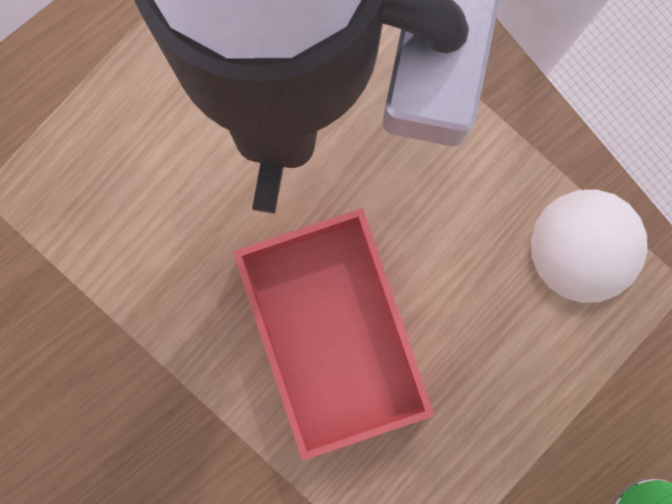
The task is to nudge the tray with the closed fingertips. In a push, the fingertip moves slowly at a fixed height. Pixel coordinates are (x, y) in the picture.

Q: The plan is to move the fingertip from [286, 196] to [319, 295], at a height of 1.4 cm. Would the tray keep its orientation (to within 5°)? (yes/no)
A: yes

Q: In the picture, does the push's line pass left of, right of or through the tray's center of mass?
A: Through it

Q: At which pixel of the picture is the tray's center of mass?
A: [332, 333]

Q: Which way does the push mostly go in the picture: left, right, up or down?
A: down
